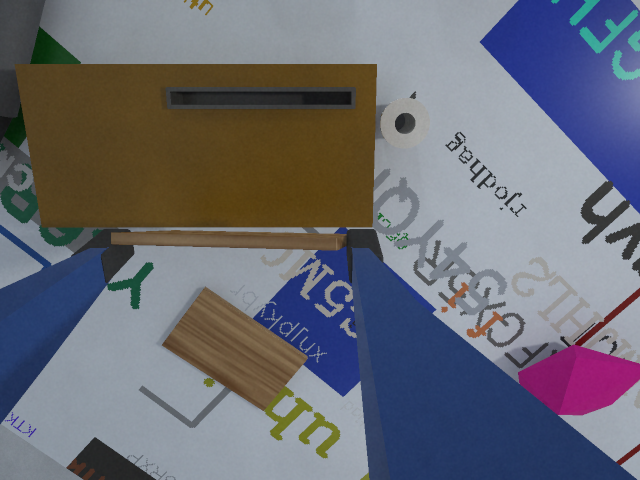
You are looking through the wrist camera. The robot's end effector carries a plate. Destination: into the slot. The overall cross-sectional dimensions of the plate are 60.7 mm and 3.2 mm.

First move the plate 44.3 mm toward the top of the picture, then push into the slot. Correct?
Not yet. Tilt the plate's back end 9° right and 13° toward the bottom of the picture, pivoting on its leading end. Then make that move, and push it straight in.

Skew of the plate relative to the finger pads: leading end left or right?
Right
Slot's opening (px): (261, 98)
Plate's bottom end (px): (260, 236)
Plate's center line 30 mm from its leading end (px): (229, 240)
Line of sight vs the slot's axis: 7°
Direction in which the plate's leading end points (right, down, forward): [0.15, -0.04, 0.99]
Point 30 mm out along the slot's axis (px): (247, 97)

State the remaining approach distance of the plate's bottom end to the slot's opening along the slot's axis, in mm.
Unclear from nearly end-on: roughly 10 to 29 mm. A side view would help.
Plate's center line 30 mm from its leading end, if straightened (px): (246, 266)
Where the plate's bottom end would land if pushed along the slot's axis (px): (266, 223)
